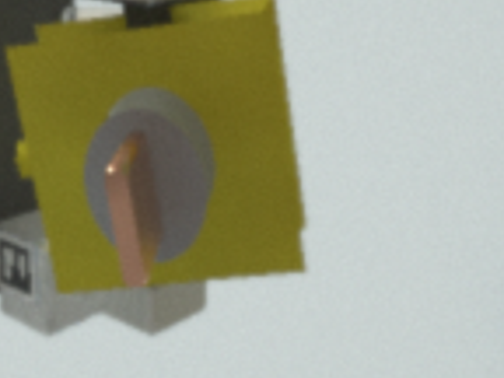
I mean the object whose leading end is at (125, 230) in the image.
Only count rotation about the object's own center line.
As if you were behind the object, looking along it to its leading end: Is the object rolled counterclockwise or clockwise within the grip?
clockwise

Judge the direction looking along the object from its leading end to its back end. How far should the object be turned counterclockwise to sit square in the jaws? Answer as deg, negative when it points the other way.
-9

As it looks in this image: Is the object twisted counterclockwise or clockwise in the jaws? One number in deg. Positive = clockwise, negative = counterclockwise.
-9
